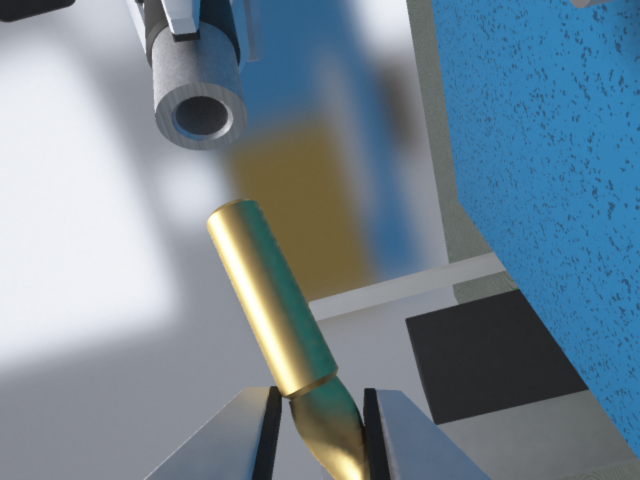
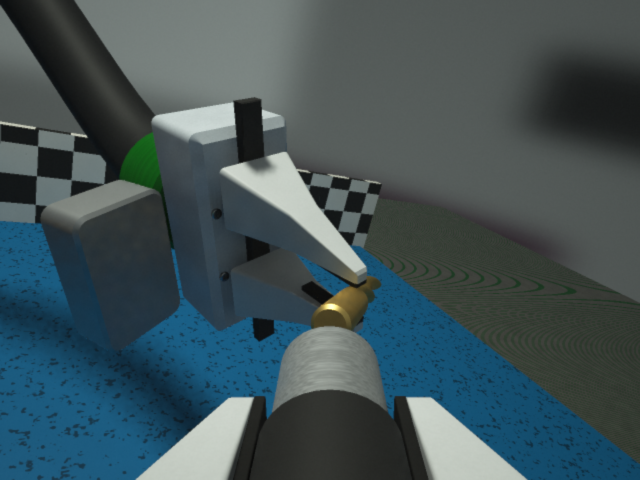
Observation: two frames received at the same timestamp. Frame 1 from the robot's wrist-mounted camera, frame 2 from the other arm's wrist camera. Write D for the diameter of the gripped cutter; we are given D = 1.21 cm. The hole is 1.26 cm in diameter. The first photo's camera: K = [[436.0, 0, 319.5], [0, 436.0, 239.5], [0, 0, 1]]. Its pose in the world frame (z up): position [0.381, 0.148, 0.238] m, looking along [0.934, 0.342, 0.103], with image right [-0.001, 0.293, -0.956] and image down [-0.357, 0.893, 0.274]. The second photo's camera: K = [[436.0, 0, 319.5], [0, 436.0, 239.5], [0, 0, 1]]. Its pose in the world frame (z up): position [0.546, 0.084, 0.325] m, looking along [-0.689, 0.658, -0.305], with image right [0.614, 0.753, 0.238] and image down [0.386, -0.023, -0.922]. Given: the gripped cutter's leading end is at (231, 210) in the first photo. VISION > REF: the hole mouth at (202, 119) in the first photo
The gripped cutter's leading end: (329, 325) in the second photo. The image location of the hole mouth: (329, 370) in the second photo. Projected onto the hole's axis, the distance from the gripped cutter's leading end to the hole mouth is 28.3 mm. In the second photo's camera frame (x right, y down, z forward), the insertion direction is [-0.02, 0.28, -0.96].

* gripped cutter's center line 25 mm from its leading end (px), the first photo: (279, 315)
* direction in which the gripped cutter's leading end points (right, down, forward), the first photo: [-0.44, -0.86, 0.24]
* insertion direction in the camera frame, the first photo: [-0.22, -0.84, 0.49]
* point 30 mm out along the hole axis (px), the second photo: (329, 312)
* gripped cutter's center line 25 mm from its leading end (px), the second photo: (345, 309)
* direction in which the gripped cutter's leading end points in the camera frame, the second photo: [-0.24, 0.03, -0.97]
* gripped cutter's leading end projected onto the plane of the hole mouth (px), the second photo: (330, 384)
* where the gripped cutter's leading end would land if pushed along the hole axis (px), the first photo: (217, 118)
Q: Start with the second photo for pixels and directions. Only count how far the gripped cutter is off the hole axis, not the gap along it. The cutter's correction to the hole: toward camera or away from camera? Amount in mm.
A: Toward camera, 3.5 mm.
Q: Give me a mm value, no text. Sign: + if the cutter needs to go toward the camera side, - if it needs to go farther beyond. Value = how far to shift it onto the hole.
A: 3.5
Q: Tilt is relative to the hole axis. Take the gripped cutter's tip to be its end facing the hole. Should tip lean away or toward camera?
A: away
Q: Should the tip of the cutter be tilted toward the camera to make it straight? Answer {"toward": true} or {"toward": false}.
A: {"toward": false}
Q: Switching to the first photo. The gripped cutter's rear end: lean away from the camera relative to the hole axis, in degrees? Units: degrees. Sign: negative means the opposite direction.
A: 11.6
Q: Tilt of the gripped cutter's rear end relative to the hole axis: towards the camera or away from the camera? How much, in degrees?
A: 11.6° away
